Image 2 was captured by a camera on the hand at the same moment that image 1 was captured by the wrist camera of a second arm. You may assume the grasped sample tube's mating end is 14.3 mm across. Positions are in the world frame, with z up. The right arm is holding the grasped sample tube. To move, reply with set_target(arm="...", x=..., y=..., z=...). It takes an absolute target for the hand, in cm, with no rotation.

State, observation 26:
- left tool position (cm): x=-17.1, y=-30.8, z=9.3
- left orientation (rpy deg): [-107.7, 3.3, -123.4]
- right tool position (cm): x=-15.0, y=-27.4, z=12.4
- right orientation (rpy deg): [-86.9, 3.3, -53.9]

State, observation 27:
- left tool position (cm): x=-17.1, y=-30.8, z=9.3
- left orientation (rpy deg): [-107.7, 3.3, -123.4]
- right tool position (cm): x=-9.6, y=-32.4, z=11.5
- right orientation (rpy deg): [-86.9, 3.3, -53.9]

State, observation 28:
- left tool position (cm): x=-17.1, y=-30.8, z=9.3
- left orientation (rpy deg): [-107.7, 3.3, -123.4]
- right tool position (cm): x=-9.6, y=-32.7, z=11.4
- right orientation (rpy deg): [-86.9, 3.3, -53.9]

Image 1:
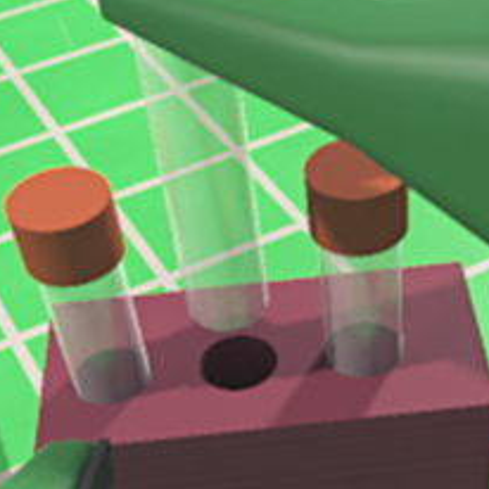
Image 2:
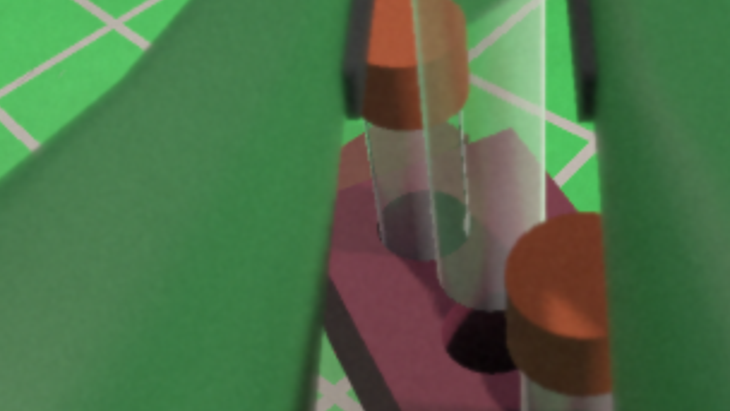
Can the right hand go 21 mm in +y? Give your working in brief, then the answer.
Now at x=-9.6, y=-32.7, z=11.4
Move by x=0.0, y=2.1, z=0.0
x: -9.6 + 0.0 = -9.6
y: -32.7 + 2.1 = -30.6
z: 11.4 + 0.0 = 11.4
=> set_target(arm="right", x=-9.6, y=-30.6, z=11.4)

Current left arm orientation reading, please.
[-107.7, 3.3, -123.4]

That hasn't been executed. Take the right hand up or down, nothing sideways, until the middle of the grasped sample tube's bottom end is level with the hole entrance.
set_target(arm="right", x=-9.6, y=-32.7, z=10.0)

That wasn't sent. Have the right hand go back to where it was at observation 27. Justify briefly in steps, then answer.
Now at x=-9.6, y=-32.7, z=11.4
Move by x=0.0, y=0.3, z=0.1
x: -9.6 + 0.0 = -9.6
y: -32.7 + 0.3 = -32.4
z: 11.4 + 0.1 = 11.5
=> set_target(arm="right", x=-9.6, y=-32.4, z=11.5)
